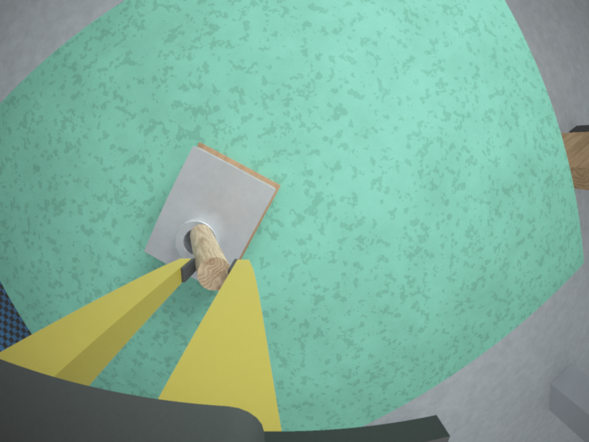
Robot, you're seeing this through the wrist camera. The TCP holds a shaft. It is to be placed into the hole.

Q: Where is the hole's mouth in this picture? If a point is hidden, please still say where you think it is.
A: (195, 242)
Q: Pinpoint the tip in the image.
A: (201, 235)
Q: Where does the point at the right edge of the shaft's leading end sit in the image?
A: (212, 234)
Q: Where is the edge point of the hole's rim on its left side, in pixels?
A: (183, 242)
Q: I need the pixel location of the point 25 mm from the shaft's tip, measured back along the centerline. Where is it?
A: (203, 243)
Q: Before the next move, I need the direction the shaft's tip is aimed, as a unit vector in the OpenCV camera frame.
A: [-0.35, -0.17, 0.92]
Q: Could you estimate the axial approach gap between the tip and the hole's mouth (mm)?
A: 6
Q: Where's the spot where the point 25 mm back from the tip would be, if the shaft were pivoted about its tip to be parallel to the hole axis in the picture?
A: (193, 243)
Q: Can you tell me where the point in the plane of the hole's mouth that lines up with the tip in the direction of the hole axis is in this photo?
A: (202, 233)
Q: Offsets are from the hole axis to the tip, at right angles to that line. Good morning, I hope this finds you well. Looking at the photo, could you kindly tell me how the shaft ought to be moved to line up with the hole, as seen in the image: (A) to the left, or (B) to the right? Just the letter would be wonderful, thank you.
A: A
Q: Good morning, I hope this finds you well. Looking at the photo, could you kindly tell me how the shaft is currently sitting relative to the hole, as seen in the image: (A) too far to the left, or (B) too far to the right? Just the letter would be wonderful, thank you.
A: B
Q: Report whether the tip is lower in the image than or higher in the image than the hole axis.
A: higher
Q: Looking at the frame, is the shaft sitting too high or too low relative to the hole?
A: Too high
